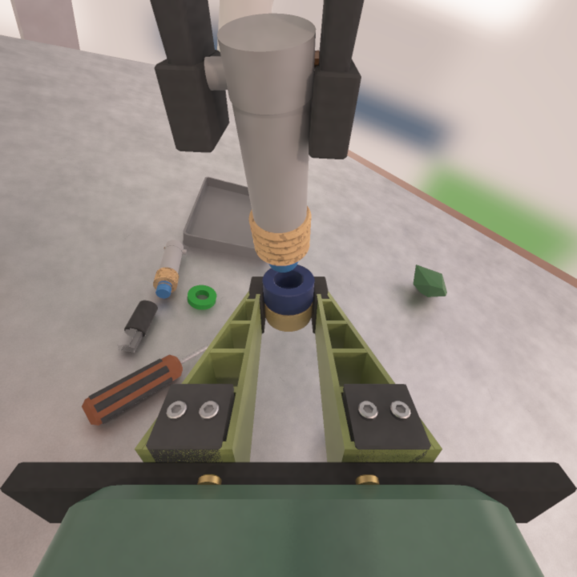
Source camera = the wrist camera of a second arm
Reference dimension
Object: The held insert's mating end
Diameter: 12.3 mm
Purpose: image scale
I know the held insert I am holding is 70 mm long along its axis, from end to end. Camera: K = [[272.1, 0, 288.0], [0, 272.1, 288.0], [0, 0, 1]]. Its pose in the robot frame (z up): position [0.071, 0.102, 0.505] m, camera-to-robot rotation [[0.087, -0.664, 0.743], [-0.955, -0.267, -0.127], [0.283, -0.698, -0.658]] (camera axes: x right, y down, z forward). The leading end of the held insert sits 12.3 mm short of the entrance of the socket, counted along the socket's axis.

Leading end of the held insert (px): (283, 260)
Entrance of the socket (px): (288, 278)
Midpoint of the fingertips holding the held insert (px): (265, 139)
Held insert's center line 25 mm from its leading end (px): (279, 214)
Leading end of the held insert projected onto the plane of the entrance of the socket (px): (283, 283)
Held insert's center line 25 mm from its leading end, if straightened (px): (282, 200)
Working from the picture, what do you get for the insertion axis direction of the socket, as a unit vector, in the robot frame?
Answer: [0.00, -0.28, -0.96]
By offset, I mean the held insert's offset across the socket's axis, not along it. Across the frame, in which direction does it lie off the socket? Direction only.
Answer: left
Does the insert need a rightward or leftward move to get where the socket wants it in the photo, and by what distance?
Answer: Rightward, 2.1 mm
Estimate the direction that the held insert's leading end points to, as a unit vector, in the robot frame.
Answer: [0.31, -0.27, -0.91]
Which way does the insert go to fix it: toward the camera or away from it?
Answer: Away from the camera, 3.5 mm.
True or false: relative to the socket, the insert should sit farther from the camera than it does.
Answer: True
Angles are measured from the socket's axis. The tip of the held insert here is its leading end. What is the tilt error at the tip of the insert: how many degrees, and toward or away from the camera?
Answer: 18° away from the camera
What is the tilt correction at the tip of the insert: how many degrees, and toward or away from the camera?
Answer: 18° toward the camera
